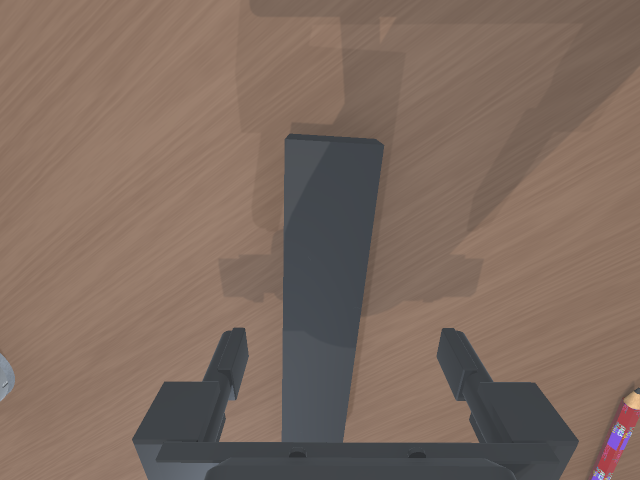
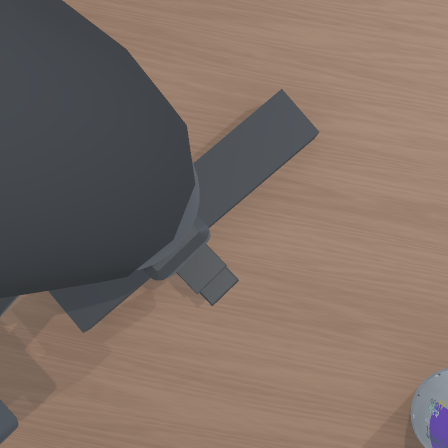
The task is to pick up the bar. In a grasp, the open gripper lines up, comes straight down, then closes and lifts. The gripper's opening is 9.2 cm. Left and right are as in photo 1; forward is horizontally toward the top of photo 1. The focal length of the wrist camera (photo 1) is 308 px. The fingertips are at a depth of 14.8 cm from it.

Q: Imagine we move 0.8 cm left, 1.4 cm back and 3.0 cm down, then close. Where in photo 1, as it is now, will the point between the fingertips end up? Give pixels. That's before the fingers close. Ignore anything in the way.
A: (325, 324)

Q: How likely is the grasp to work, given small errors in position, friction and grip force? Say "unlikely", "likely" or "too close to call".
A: likely
